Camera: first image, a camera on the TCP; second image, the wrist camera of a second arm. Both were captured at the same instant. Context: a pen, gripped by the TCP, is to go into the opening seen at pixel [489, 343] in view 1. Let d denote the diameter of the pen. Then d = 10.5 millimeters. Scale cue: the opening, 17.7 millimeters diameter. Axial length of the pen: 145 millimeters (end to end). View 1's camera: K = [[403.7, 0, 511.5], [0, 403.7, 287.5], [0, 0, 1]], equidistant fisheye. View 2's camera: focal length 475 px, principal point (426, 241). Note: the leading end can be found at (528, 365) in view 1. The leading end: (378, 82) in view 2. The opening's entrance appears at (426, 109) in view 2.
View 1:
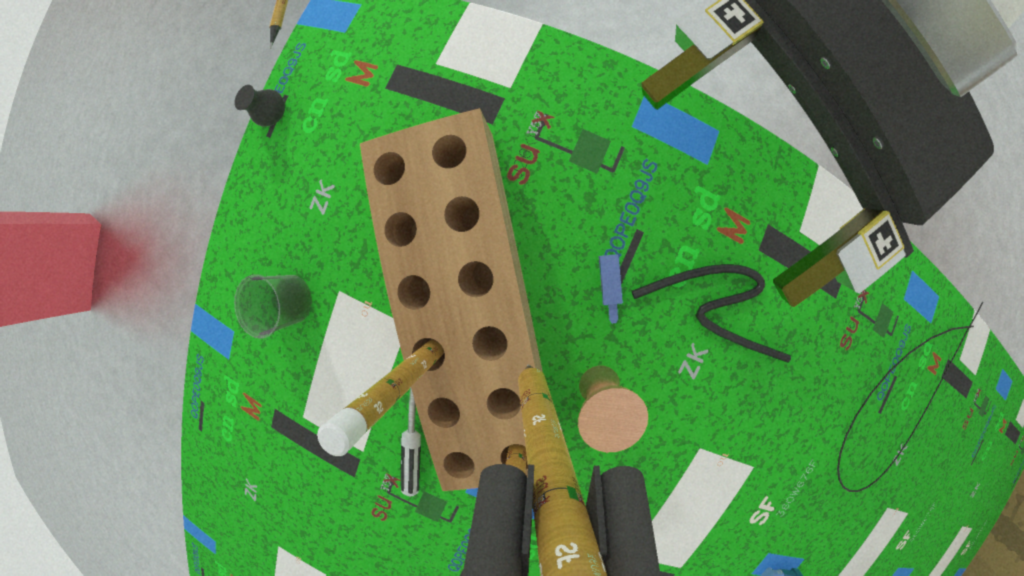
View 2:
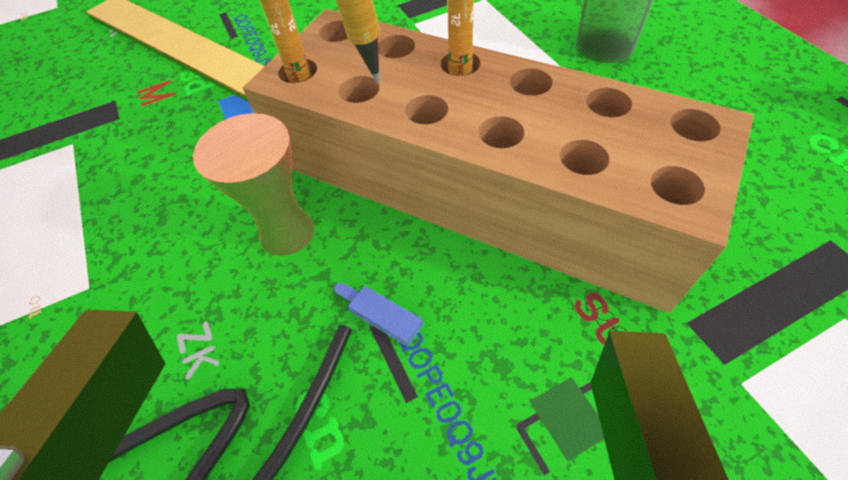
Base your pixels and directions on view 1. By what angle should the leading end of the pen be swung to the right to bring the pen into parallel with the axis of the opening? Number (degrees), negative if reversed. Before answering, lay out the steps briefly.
Leading end at (528, 365)
50 mm back along its center line: (538, 411)
If it were straight, that would be at (521, 409)
The difference has a component of 16.4 px to the right
At about 3.17 px/mm, that's 16.4 / 3.17 = 5.2 mm
Its tail end leans asin(5.2 / 50) = 6° that way, so its leading end points to the left
Answer: 6

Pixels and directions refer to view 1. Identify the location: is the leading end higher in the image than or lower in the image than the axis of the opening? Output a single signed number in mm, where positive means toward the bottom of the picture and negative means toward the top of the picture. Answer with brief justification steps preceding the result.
Leading end at (528, 365), opening at (489, 343)
Gap along the axis ≈ 24.3 mm
Pushed straight in, it lands at (530, 351)
Its miss has a component of 7.3 px toward the bottom of the picture
Scale that way ≈ 1.96 px/mm
Offset = 7.3 / 1.96 = 3.7 mm
Answer: 3.7

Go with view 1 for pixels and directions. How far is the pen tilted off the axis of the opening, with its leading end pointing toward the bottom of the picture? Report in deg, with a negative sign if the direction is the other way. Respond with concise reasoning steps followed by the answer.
Leading end at (528, 365)
50 mm back along its center line: (538, 411)
If it were straight, that would be at (521, 409)
The difference has a component of 2.4 px toward the bottom of the picture
At about 2.88 px/mm, that's 2.4 / 2.88 = 0.8 mm
Its tail end leans asin(0.8 / 50) = 1° that way, so its leading end points toward the top of the picture
Answer: -1
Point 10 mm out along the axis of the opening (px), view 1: (486, 348)
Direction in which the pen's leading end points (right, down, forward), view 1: [-0.02, -0.11, 0.99]
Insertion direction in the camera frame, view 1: [0.08, -0.09, 0.99]
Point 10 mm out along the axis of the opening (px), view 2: (425, 89)
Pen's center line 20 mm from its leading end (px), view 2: (363, 33)
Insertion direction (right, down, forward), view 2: [0.06, 0.56, 0.83]
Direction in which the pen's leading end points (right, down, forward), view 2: [0.14, 0.49, 0.86]
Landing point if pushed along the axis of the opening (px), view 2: (387, 134)

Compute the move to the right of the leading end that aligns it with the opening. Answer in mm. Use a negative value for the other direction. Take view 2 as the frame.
17.0

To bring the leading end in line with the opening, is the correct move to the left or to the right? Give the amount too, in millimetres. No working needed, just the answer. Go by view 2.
Right, 17.0 mm
